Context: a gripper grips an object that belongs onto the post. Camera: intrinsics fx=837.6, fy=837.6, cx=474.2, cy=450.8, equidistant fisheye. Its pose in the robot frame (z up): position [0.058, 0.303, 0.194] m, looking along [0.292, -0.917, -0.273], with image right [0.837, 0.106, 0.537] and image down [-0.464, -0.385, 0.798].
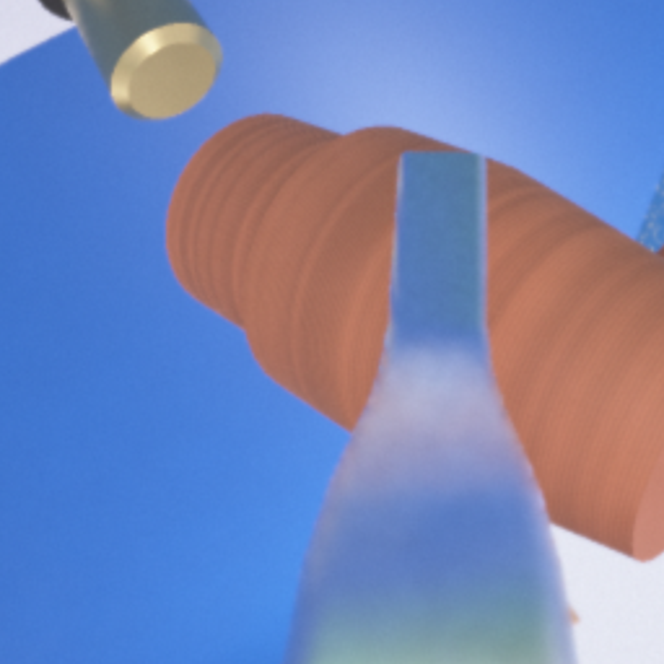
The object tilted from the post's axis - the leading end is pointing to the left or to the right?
Left
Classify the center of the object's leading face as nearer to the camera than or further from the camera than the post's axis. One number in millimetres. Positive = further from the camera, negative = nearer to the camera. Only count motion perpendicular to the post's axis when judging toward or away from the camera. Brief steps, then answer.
Leading end at (252, 212), post at (172, 81)
Gap along the axis ≈ 29.3 mm
Pushed straight on, it lands at (171, 80)
Its miss has a component of 0.5 px nearer to the camera
Scale that way ≈ 4.97 px/mm
Offset = 0.5 / 4.97 = 0.1 mm
So: -0.1
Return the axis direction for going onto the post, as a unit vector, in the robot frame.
[0.00, 0.00, -1.00]
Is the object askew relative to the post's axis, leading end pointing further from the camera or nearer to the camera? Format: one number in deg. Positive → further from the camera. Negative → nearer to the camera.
16
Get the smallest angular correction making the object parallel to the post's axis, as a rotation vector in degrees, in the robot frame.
[20, -16, 0]
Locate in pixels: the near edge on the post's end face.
(154, 51)
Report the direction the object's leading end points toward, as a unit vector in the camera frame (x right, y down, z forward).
[-0.75, -0.46, 0.47]
